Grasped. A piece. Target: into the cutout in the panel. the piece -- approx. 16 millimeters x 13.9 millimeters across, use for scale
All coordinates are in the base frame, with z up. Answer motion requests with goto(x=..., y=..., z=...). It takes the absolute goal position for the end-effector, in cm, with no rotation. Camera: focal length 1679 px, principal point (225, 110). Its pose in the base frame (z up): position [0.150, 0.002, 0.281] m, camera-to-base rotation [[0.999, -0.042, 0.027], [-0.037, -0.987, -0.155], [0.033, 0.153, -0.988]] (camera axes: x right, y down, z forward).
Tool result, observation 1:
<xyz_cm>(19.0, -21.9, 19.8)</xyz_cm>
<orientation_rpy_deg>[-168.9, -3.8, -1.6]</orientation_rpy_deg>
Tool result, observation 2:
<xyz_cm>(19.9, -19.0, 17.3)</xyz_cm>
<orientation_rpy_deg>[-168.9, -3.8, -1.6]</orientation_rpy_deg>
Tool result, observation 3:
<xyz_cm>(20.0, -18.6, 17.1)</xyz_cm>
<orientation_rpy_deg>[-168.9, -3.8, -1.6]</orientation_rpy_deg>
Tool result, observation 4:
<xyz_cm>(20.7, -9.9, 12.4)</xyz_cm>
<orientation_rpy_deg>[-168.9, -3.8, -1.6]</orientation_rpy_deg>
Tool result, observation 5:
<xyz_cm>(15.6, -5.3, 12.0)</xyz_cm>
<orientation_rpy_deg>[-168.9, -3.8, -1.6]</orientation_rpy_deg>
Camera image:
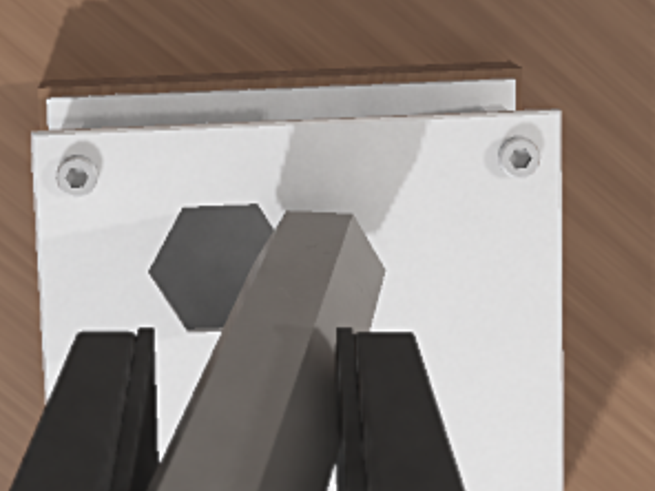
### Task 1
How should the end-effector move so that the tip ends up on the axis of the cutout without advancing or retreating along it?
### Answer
goto(x=14.4, y=-5.5, z=12.0)

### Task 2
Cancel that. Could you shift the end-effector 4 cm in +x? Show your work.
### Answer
Now at (15.6, -5.3, 12.0)
Move by (4.0, 0.0, 0.0)
x: 15.6 + 4.0 = 19.6
y: -5.3 + 0.0 = -5.3
z: 12.0 + 0.0 = 12.0
So: goto(x=19.6, y=-5.3, z=12.0)

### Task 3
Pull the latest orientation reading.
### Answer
[-168.9, -3.8, -1.6]
